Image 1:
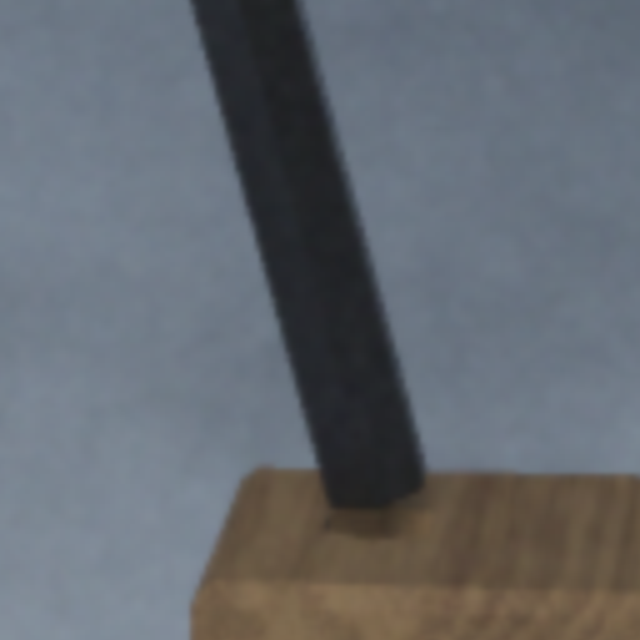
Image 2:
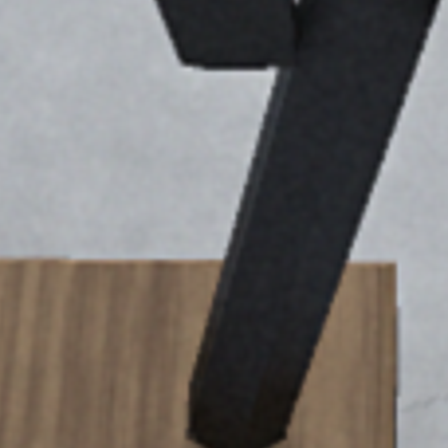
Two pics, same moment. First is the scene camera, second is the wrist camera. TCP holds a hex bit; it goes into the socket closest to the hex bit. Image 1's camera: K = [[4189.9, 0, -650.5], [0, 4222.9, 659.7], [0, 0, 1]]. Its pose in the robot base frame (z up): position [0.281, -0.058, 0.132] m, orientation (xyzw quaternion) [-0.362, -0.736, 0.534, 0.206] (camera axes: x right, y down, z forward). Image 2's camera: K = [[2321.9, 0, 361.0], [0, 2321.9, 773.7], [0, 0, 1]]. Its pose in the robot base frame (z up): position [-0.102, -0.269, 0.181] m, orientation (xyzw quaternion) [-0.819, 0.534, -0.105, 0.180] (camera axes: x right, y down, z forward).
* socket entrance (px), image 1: (378, 521)
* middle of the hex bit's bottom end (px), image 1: (379, 492)
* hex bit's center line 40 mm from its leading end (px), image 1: (252, 22)
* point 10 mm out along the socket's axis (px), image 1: (378, 403)
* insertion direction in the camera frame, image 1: [0.08, 0.93, 0.35]
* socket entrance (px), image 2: (237, 414)
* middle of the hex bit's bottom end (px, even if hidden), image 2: (235, 416)
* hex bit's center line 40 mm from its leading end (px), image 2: (340, 86)
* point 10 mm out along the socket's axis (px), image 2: (228, 344)
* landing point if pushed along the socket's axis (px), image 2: (236, 429)
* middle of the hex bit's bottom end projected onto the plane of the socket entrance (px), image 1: (379, 515)

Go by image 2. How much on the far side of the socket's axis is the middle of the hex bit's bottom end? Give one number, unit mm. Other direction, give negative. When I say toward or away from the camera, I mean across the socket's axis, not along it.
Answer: -1.5

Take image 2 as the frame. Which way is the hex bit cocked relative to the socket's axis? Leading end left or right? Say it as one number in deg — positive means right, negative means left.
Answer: -14

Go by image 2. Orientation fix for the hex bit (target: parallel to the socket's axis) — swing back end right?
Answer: no

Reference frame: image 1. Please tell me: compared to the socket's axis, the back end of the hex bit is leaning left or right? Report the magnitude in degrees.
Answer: left, 14°

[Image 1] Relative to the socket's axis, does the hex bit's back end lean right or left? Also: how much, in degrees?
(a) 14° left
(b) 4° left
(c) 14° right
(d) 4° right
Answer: a
